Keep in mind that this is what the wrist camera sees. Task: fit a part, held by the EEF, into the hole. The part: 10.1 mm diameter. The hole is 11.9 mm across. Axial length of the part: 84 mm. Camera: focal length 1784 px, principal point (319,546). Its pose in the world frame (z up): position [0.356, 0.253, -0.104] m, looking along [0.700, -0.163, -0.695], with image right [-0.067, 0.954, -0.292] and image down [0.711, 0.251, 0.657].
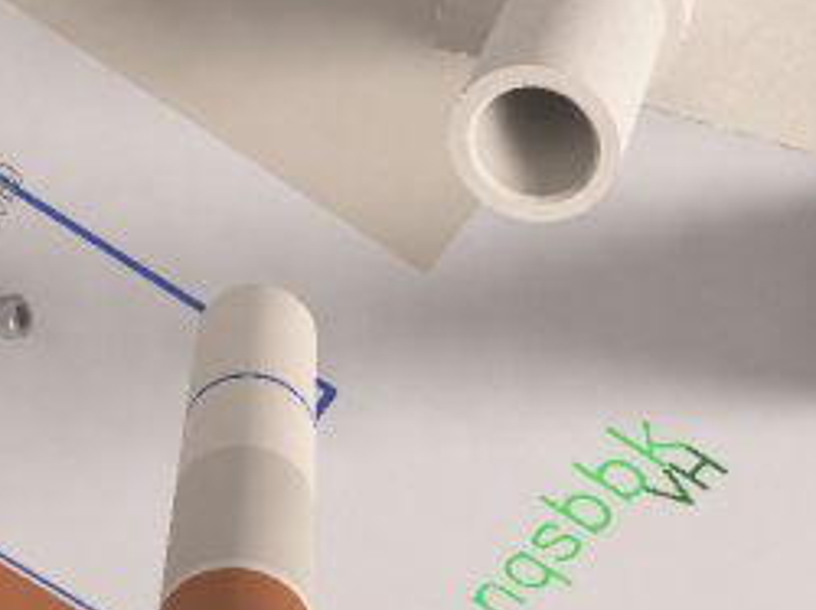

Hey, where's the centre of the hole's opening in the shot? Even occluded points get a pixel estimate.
(533,145)
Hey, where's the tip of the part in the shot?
(256,338)
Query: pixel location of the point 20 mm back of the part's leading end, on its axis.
(247,458)
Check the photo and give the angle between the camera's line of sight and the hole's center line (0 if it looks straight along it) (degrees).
32 degrees
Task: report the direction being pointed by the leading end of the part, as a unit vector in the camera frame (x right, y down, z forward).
[0.00, -0.55, 0.84]
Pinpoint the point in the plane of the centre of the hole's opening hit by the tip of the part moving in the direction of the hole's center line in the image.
(372,127)
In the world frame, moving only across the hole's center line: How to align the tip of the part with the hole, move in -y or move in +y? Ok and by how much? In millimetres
+y, 16.0 mm
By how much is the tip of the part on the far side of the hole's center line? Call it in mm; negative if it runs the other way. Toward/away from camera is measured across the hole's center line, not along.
6.1
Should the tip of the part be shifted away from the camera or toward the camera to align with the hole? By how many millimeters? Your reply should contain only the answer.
toward, 6.1 mm
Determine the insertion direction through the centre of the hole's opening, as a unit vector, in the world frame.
[0.00, 0.00, -1.00]
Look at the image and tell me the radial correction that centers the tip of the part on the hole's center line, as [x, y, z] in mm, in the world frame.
[-1.8, 16.0, 0.0]
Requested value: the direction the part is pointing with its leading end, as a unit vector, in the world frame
[0.20, -0.27, -0.94]
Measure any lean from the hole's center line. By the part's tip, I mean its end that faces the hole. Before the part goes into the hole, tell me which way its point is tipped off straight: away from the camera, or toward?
Away
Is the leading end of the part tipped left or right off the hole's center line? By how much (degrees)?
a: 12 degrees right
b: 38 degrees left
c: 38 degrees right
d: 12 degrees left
d
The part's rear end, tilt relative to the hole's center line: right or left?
right
